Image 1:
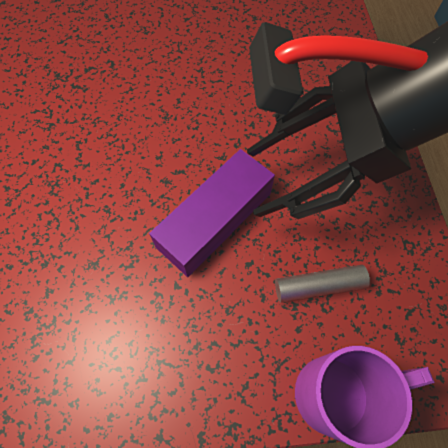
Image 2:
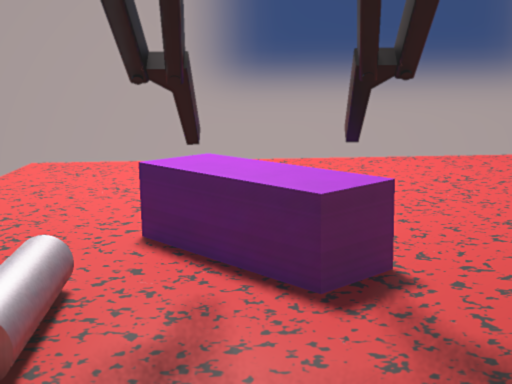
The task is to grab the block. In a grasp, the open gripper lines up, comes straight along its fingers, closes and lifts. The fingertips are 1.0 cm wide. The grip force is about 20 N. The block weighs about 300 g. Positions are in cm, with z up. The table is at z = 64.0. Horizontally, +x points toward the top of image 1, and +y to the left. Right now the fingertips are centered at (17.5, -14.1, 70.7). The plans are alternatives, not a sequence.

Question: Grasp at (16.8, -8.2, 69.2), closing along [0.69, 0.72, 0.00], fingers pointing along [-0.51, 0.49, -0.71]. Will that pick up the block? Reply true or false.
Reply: false

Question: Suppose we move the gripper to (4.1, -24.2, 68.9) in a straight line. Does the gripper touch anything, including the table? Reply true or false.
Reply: true

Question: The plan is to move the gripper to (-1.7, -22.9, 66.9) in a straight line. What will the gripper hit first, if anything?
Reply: The mug

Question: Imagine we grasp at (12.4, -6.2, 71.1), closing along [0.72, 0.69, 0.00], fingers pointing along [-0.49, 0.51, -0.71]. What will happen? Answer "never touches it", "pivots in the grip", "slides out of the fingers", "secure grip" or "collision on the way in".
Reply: never touches it

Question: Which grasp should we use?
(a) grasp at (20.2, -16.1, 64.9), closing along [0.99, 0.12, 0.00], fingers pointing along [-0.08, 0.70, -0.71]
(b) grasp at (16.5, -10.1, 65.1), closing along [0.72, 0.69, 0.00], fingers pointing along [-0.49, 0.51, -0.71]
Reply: (b)

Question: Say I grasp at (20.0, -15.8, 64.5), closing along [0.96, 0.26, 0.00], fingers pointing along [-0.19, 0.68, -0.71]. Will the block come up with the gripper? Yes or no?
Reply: No

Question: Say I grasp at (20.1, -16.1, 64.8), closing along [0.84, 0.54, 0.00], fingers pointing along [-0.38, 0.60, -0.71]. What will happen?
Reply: It slips out as the fingers close.

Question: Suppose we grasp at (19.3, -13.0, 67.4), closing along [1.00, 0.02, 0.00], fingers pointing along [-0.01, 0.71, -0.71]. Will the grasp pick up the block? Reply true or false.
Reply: false

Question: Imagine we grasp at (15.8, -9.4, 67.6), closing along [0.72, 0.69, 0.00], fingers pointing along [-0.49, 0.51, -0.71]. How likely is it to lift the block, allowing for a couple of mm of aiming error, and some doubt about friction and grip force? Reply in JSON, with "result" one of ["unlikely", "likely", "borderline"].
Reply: {"result": "likely"}
